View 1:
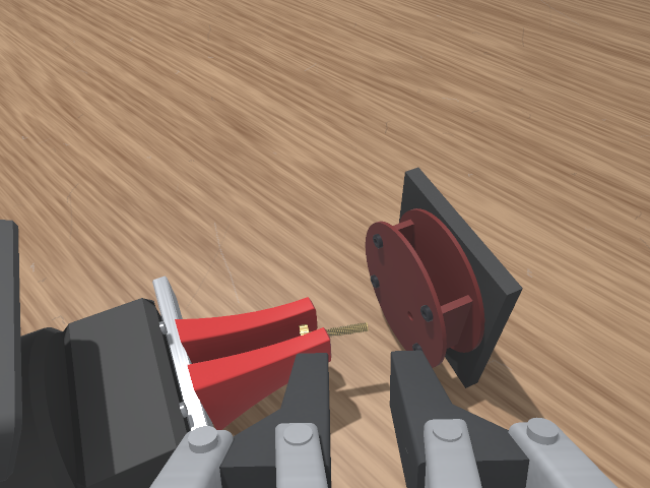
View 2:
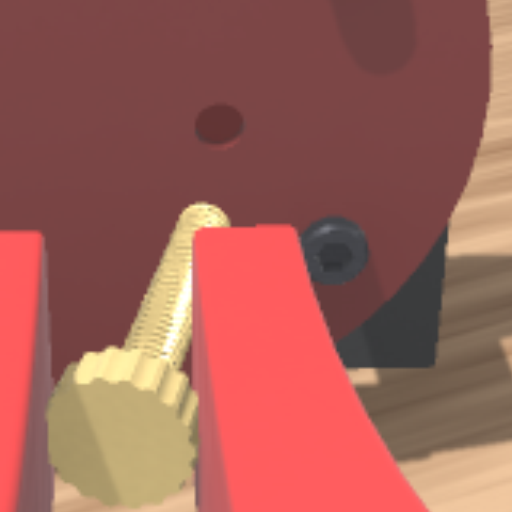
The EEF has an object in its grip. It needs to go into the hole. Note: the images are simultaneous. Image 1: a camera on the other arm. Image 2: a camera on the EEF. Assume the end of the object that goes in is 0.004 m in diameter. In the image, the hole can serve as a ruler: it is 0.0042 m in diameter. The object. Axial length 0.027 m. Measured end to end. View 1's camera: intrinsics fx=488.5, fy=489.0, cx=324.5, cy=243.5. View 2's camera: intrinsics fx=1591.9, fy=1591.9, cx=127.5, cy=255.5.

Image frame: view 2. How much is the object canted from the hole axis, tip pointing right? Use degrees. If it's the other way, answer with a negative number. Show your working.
Tip at (204, 225)
20 mm back along its center line: (143, 377)
If it were straight, that would be at (223, 381)
The difference has a component of 78.1 px left
At about 15.87 px/mm, that's 78.1 / 15.87 = 4.9 mm
Its tail end leans asin(4.9 / 20) = 14° that way, so its tip points right
Answer: 14
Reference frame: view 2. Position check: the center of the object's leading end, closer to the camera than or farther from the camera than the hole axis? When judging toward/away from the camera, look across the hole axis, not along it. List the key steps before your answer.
View 2: tip at (204, 225), hole at (219, 126)
View 1: tip at (367, 326), hole at (410, 315)
Let g be the gap along the axis, d the offset away from view 2's camera, and s the offset to the right in view 2
s ≈ -2.2 mm
In view 2 it looks 7.0 mm out along the axis: 0.44 g + 0.9 d + 0.02 s = 7.0
In view 1 it looks 17.6 mm out along the axis: 0.94 g + 0.28 d - 0.19 s = 17.6
Solving: g = 18.7 mm, d = -1.3 mm
Answer: closer
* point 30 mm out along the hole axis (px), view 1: (344, 343)
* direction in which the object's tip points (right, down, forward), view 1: [0.99, -0.14, 0.08]
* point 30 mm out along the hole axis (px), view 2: (248, 319)
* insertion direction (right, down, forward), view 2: [-0.02, -0.51, 0.86]
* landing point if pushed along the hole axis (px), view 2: (192, 116)
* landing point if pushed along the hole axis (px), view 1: (407, 310)
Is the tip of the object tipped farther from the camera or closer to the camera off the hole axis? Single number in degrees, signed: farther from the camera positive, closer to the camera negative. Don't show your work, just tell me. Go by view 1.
-7
